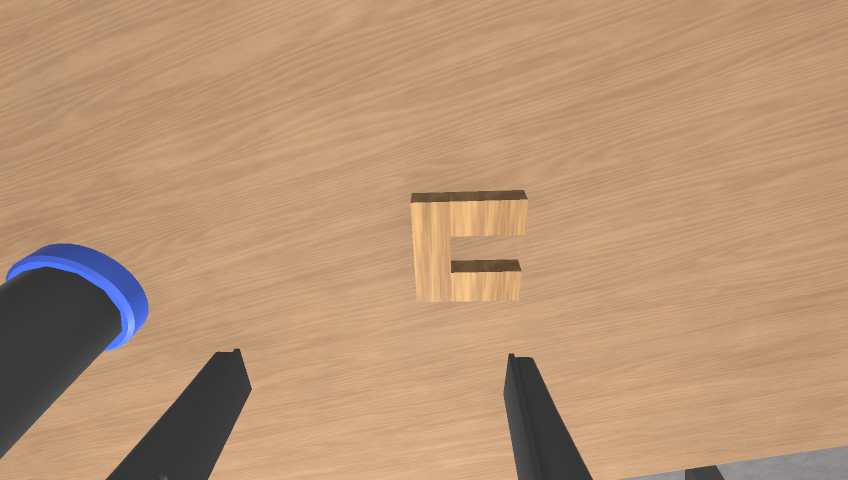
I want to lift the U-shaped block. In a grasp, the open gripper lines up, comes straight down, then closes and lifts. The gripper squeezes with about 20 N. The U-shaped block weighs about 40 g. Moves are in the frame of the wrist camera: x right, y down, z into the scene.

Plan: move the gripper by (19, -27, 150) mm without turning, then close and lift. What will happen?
The fingers miss it, and close on air.

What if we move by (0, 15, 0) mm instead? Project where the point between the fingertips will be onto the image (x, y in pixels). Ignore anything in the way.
(375, 420)

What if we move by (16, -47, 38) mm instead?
(427, 219)
